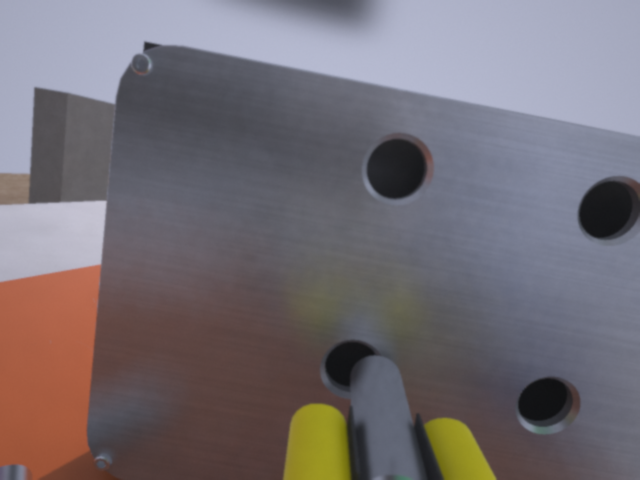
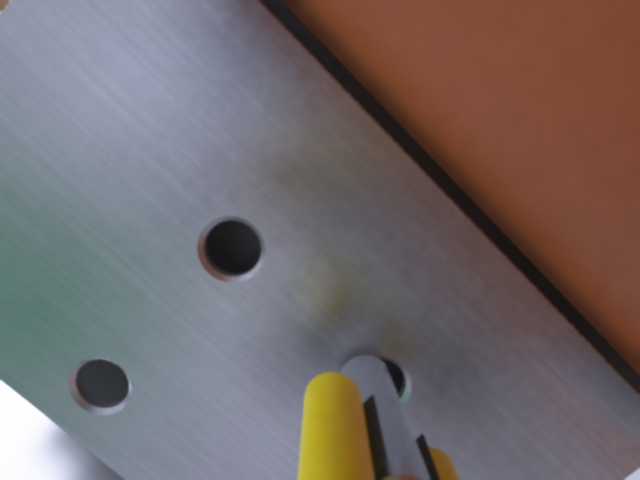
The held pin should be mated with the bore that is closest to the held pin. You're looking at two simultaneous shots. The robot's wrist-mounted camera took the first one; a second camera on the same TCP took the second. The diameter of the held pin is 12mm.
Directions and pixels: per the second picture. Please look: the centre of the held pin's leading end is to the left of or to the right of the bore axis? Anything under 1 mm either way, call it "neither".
left
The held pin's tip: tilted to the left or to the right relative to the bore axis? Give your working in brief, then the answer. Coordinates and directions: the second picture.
Tip at (364, 376)
20 mm back along its center line: (380, 438)
If it were straight, that would be at (375, 436)
The difference has a component of 5.0 px to the right
At about 5.32 px/mm, that's 5.0 / 5.32 = 0.9 mm
Its rear end leans asin(0.9 / 20) = 3° that way, so its tip points to the left
Final answer: left
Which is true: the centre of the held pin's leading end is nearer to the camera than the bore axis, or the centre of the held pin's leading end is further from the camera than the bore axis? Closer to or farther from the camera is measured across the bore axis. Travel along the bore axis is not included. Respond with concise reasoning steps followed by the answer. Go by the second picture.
The second picture: tip at (364, 376), bore at (379, 386)
The first picture: tip at (375, 376), bore at (352, 369)
Let g be the gap along the axis, d the offset away from the second picture's camera, and s the offset to the right in the second picture
s ≈ -3.1 mm
In the second picture it looks -3.0 mm out along the axis: 0.56 g + 0.83 d + 0.02 s = -3.0
In the first picture it looks 2.1 mm out along the axis: 0.52 g - 0.67 d + 0.53 s = 2.1
Solving: g = 1.4 mm, d = -4.5 mm
Final answer: nearer
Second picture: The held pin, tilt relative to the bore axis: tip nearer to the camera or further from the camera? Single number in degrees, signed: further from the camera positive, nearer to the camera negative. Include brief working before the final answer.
If it were straight, the held pin would be seen about 32° from end-on
It's seen about 34° from end-on
Its rear end leans 34 - 32 = 2° further from the camera, so its tip points nearer to the camera
Final answer: -2
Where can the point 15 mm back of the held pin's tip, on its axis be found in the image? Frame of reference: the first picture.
(381, 420)
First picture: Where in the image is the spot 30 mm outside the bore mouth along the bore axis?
(365, 470)
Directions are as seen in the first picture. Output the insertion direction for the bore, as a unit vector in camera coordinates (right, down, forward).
[0.02, -0.18, 0.98]
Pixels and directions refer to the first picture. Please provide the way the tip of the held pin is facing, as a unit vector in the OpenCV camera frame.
[0.07, -0.19, 0.98]
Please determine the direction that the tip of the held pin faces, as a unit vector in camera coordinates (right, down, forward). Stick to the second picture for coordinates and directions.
[-0.04, -0.19, 0.98]
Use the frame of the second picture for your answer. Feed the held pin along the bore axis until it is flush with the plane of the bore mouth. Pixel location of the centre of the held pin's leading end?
(363, 372)
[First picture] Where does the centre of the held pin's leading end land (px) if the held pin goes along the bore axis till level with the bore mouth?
(374, 373)
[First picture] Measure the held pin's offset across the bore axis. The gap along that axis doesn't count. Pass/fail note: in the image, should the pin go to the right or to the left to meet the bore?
To the left
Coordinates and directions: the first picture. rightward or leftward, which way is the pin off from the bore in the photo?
rightward
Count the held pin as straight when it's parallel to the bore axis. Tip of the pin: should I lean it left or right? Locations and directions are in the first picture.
Left.
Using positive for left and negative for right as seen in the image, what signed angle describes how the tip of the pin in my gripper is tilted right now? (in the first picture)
-3°
